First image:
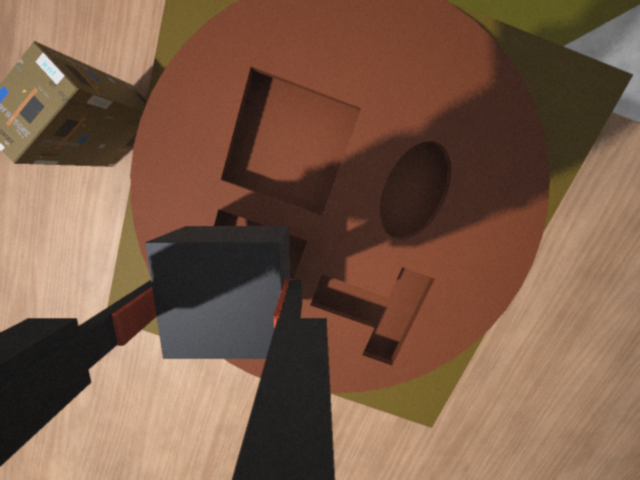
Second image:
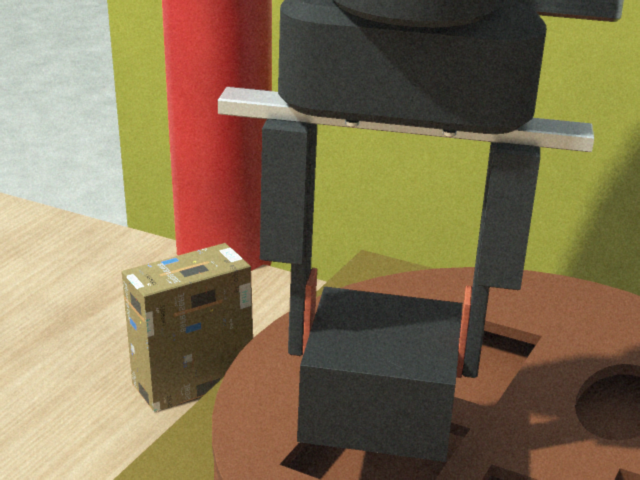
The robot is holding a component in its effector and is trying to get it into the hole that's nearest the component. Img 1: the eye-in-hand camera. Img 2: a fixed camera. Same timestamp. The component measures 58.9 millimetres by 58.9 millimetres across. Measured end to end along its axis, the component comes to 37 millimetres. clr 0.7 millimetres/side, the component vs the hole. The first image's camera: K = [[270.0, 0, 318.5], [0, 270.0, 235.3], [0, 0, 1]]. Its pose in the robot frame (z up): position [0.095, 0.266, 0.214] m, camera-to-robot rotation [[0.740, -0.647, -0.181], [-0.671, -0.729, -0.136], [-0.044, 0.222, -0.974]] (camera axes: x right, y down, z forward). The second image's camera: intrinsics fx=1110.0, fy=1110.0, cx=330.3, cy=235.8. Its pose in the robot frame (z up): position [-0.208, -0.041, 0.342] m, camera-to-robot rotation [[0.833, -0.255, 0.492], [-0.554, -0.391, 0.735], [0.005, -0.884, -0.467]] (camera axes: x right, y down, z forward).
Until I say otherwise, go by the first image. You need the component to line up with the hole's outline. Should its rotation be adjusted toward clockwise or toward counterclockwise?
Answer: It should be adjusted toward clockwise.
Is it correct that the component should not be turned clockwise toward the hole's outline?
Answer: No
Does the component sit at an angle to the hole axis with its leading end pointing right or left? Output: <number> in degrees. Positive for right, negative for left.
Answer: -2
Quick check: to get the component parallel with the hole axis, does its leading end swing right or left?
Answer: right
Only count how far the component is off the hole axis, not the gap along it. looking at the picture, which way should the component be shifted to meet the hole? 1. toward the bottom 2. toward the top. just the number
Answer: 1
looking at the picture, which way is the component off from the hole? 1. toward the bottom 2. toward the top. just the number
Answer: 2
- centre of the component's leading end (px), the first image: (240, 274)
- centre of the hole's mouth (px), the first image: (249, 266)
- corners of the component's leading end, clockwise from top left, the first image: (185, 225), (288, 225), (291, 319), (196, 319)
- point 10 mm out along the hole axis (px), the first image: (245, 272)
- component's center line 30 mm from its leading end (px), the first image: (223, 297)
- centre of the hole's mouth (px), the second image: (377, 446)
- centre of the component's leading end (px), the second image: (379, 406)
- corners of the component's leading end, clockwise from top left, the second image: (320, 358), (453, 374), (446, 462), (296, 442)
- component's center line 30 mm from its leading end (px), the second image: (384, 346)
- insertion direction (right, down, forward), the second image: [-0.01, 0.88, 0.47]
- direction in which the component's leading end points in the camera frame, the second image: [-0.05, 0.88, 0.48]
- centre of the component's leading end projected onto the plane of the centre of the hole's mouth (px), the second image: (378, 443)
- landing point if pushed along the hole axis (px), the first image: (250, 264)
